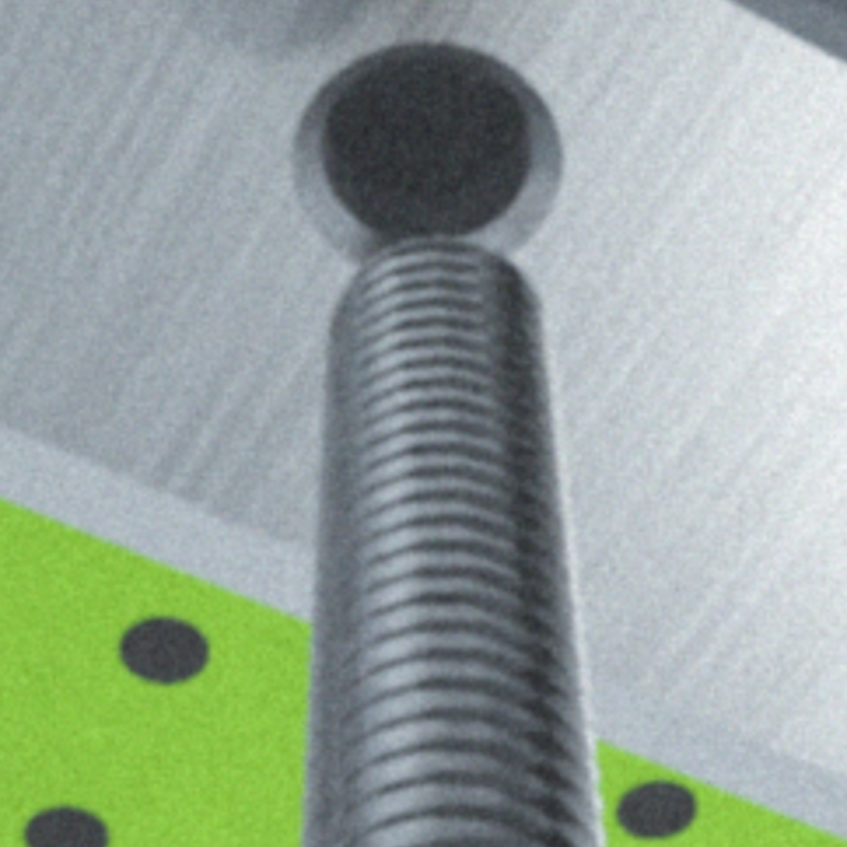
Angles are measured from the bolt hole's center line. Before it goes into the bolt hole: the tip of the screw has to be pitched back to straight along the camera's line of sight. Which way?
Toward the lens
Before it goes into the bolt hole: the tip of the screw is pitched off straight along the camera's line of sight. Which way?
Away from the lens
